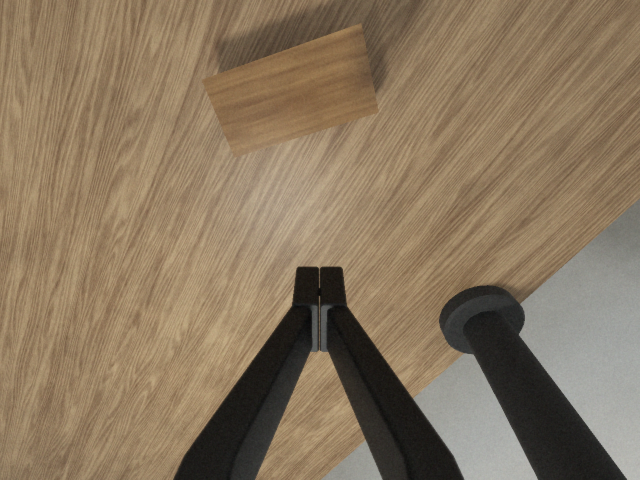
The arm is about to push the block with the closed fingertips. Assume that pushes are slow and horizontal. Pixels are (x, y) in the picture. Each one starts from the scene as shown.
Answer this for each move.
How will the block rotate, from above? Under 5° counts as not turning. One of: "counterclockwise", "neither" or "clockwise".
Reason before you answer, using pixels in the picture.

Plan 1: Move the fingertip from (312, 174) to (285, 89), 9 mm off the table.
Center of mass: (294, 94)
Looking along the push, its line passes 6 mm left of the center of mass.
Pushing on the left turns it clockwise.
Answer: clockwise

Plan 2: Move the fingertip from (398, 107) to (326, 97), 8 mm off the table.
Center of mass: (294, 94)
The line of the push goes through the center of mass.
That leaves almost no lever to turn it.
Answer: neither

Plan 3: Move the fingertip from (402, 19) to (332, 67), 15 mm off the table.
Center of mass: (294, 94)
The line of the push goes through the center of mass.
That leaves almost no lever to turn it.
Answer: neither

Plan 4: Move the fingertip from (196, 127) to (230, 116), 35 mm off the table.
Center of mass: (294, 94)
The line of the push goes through the center of mass.
That leaves almost no lever to turn it.
Answer: neither
